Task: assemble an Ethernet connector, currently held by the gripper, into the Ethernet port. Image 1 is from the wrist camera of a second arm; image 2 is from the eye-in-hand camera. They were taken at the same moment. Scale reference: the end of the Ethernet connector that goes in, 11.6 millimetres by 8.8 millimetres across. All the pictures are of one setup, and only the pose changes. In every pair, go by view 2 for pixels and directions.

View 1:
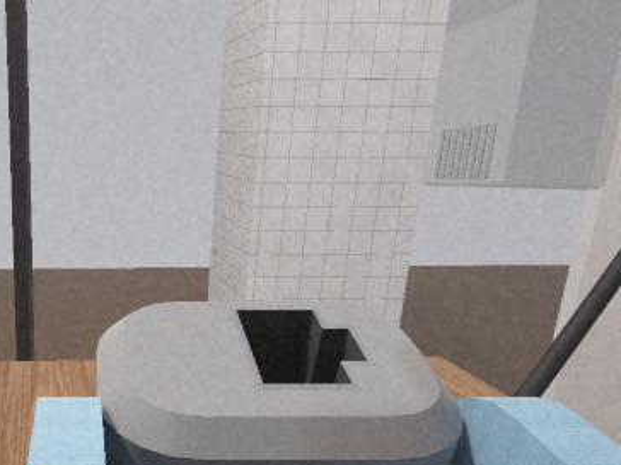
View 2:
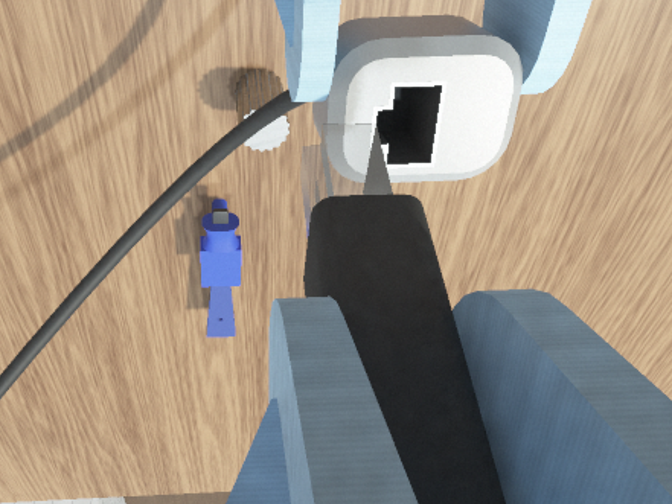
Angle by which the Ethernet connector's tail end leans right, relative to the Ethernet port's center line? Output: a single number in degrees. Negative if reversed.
-1

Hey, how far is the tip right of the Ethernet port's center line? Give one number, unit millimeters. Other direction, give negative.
-12.9

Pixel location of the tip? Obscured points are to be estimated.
(343, 158)

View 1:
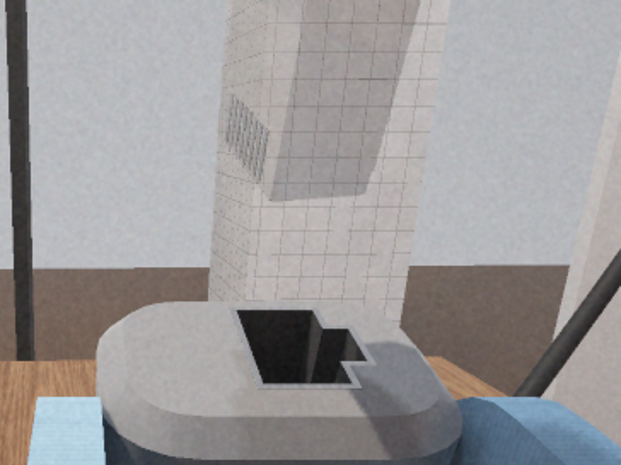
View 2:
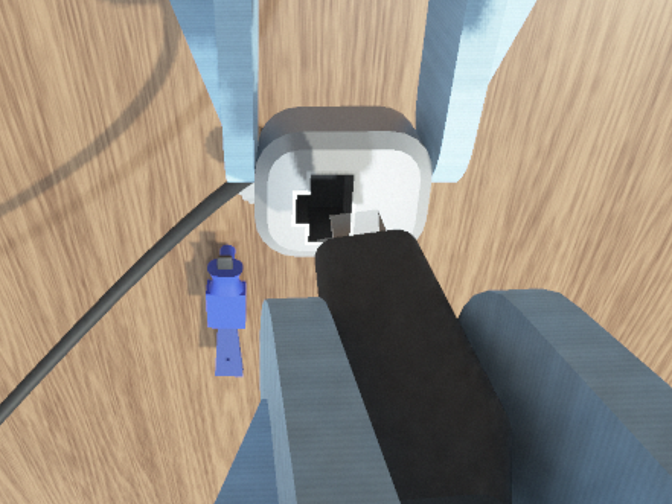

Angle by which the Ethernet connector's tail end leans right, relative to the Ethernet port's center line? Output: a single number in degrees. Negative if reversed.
1

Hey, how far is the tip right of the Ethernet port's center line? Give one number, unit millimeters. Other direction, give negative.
2.9

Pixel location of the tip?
(357, 250)
